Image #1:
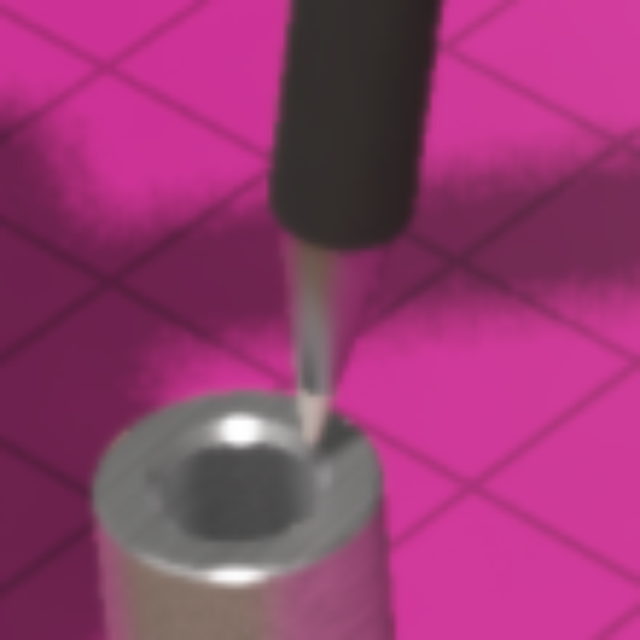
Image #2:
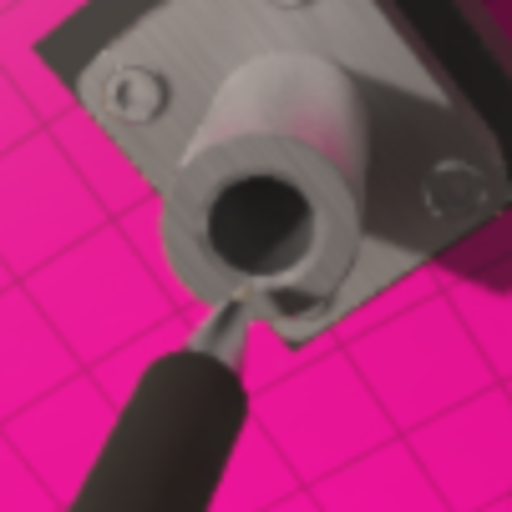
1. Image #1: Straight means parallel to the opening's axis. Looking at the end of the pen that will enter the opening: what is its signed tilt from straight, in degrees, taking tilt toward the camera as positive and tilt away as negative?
-6°
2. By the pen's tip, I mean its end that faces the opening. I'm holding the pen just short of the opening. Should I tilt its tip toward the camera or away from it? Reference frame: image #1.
Toward the camera.
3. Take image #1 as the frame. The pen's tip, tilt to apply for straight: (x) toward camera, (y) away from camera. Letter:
x
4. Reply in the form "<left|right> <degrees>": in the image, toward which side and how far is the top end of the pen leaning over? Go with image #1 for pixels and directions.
right 8
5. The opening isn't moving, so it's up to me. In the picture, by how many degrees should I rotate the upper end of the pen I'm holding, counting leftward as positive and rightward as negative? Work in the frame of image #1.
8°
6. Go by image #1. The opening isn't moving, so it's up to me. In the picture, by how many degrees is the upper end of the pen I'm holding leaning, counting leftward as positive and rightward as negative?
-8°
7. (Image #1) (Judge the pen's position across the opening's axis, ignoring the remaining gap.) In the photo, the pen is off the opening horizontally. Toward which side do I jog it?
The left side
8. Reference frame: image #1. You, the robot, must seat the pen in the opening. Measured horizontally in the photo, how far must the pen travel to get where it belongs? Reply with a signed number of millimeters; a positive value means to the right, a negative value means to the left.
-5 mm
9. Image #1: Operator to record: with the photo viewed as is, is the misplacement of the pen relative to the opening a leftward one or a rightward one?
Rightward
